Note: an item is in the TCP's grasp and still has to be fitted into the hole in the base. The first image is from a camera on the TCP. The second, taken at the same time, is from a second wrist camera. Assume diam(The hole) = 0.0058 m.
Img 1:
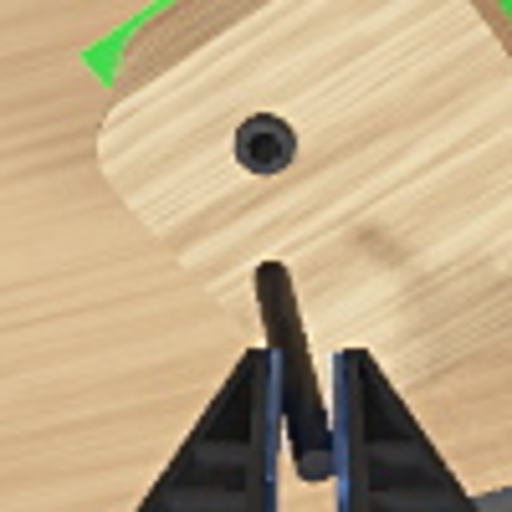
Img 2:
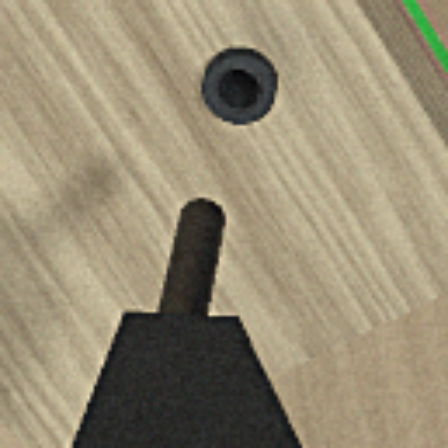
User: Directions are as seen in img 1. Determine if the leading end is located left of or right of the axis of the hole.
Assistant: right

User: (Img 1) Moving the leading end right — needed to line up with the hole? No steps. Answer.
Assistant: no
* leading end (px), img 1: (270, 275)
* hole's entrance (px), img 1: (264, 150)
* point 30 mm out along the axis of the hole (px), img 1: (259, 253)
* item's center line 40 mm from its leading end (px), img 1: (317, 466)
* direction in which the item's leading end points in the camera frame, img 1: [-0.16, -0.39, 0.91]
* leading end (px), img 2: (202, 217)
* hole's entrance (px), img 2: (238, 90)
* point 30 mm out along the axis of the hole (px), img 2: (213, 187)
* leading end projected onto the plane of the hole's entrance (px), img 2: (233, 102)
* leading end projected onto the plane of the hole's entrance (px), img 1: (275, 153)
